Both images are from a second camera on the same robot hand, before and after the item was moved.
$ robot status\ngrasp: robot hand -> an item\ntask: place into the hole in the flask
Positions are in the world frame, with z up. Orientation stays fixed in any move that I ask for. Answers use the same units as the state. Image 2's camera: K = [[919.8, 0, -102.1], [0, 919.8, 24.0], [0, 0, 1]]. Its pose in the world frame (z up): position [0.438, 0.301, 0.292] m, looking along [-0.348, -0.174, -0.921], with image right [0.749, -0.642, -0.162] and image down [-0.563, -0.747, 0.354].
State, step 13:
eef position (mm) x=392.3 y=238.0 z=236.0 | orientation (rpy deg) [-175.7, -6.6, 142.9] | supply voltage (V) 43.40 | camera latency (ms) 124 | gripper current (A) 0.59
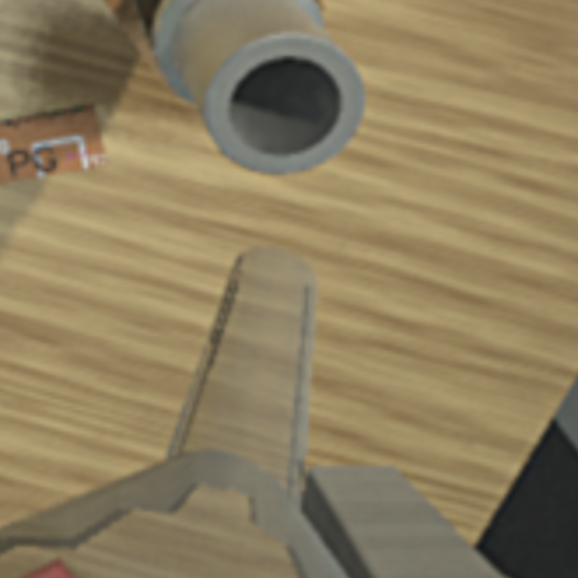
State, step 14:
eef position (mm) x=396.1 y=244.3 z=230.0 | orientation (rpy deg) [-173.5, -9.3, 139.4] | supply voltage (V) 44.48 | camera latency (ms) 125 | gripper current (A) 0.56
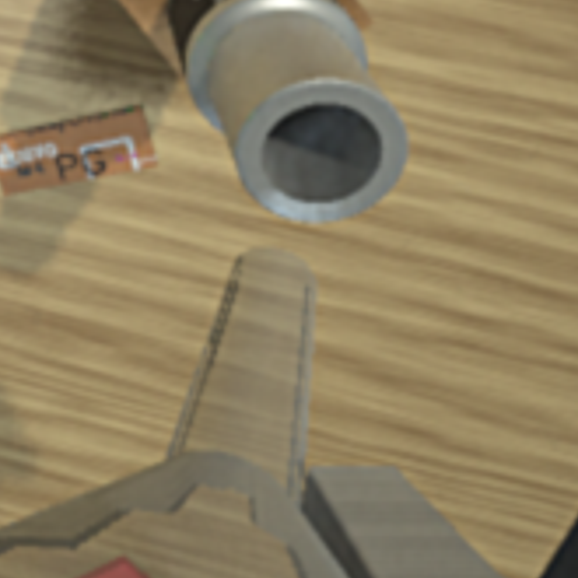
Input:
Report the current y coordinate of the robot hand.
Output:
244.3
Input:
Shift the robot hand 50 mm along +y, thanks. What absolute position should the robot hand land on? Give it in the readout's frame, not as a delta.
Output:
x=396.1 y=294.3 z=230.0
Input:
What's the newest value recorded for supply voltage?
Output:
44.48 V
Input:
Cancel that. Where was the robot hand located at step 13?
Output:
x=392.3 y=238.0 z=236.0
